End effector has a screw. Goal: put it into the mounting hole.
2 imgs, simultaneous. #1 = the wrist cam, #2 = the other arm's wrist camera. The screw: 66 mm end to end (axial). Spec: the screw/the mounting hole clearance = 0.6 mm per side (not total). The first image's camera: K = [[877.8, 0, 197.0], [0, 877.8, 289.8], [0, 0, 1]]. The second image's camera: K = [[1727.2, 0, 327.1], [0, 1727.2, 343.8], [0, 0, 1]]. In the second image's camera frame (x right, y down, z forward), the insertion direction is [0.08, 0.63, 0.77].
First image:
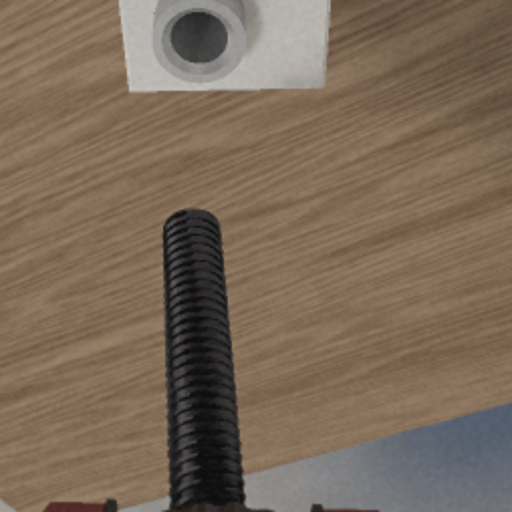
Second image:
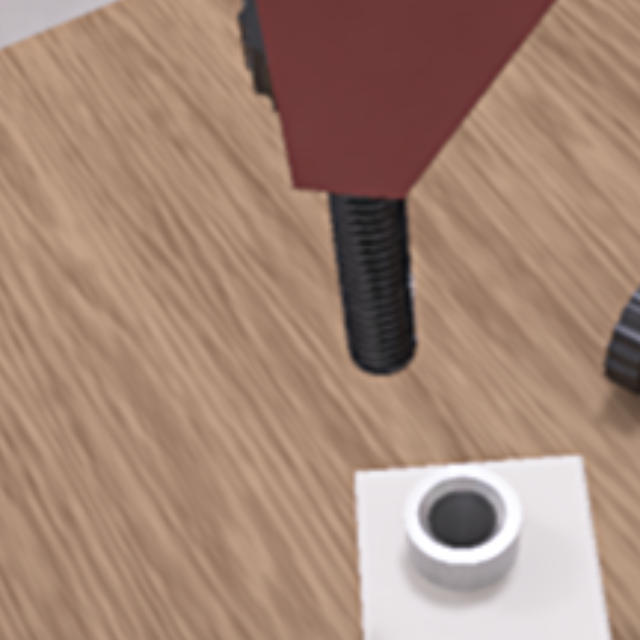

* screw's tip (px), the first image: (191, 228)
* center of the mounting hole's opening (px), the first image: (198, 42)
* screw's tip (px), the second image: (382, 349)
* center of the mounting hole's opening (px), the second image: (462, 513)
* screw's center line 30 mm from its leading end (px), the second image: (368, 212)
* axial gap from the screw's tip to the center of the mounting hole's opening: 41.6 mm
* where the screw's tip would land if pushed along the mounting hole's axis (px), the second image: (397, 516)
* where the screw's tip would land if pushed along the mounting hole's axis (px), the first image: (199, 88)
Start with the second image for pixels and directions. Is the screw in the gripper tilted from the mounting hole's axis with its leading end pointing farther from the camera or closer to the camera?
farther
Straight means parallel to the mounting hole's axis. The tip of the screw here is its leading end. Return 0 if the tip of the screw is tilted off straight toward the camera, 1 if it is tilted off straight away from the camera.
1
